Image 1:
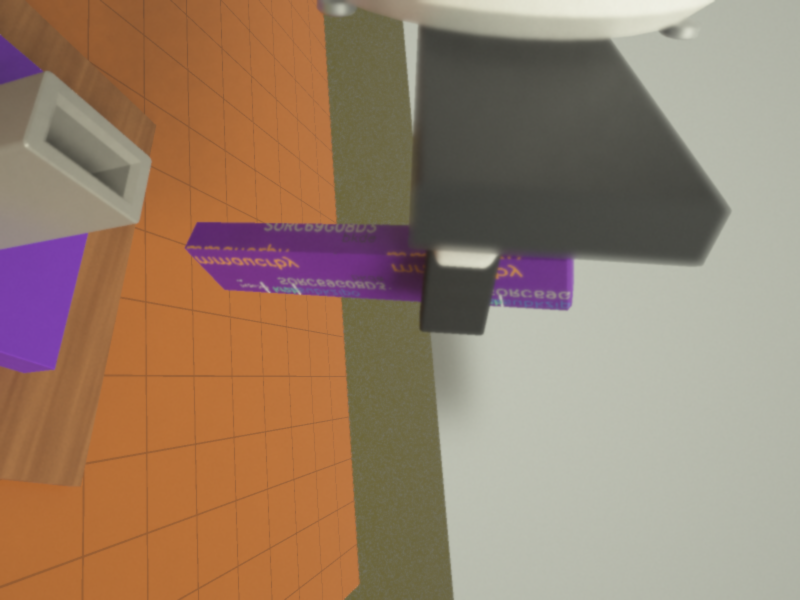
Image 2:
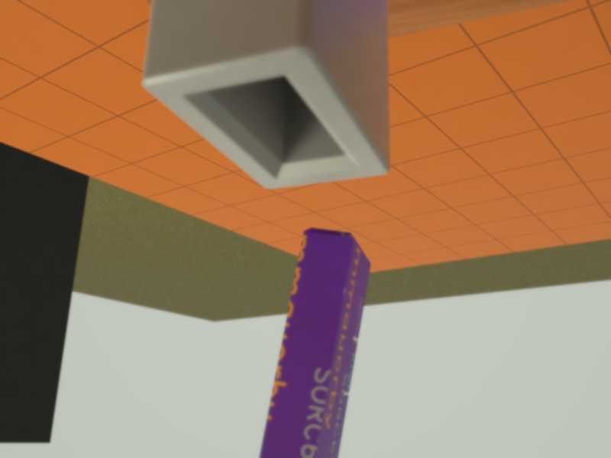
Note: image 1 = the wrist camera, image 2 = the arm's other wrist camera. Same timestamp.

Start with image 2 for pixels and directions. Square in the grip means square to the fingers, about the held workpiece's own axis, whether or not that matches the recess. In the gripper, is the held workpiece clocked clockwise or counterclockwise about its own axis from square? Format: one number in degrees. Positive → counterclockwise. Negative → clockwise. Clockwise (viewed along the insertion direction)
16

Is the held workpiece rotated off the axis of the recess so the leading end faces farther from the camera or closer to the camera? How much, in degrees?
5° closer

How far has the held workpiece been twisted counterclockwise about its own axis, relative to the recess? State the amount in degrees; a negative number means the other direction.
-9

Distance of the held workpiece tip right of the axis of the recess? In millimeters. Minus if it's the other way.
8

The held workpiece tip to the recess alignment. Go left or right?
Left

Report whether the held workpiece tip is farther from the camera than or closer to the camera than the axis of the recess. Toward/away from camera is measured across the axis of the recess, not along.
Farther

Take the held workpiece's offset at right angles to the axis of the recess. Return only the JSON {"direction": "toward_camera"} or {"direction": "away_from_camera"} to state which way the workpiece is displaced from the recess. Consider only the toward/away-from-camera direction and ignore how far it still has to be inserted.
{"direction": "away_from_camera"}

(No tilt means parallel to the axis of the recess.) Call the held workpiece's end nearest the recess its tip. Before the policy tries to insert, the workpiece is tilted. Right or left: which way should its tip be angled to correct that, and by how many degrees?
Left, 9 degrees

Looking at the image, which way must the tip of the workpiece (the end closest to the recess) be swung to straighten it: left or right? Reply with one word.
left

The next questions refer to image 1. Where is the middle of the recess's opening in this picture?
(97,152)

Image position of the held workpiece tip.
(208,257)

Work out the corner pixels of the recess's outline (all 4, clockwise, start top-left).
(62,102), (135,163), (128,196), (51,139)

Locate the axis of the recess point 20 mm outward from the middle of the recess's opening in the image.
(182,132)

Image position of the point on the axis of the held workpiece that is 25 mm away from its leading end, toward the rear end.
(295,260)

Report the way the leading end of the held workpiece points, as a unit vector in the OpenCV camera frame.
[-0.95, -0.06, 0.32]

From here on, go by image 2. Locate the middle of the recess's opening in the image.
(281,136)

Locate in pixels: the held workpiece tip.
(340,243)

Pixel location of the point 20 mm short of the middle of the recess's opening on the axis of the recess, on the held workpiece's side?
(273,318)

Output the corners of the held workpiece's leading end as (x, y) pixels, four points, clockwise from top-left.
(311,227), (350,232), (366,257), (332,252)

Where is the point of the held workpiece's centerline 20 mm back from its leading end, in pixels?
(318,366)

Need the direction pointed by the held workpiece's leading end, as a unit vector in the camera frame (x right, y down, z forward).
[0.19, -0.96, 0.22]

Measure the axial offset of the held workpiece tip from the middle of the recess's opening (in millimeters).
1

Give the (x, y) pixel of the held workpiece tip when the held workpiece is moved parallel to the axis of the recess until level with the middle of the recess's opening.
(341,236)

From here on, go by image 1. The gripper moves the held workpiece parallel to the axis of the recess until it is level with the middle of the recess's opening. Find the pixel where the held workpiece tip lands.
(204,257)
